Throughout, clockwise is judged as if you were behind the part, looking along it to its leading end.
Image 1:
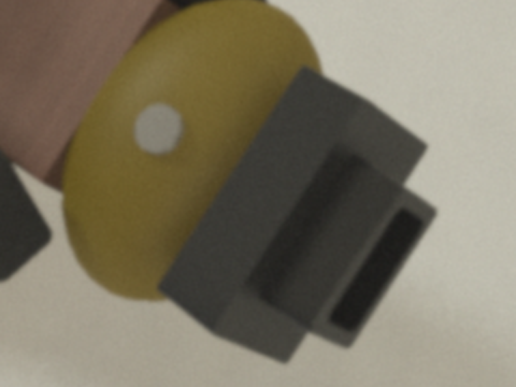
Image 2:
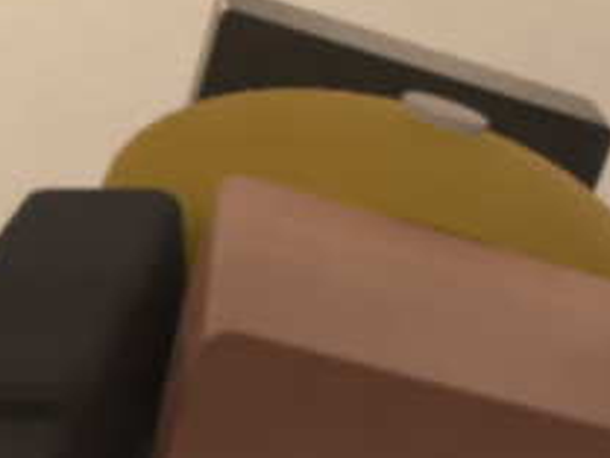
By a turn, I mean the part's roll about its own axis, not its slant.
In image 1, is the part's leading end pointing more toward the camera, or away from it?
toward

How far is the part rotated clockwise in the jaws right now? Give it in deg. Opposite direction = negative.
+19
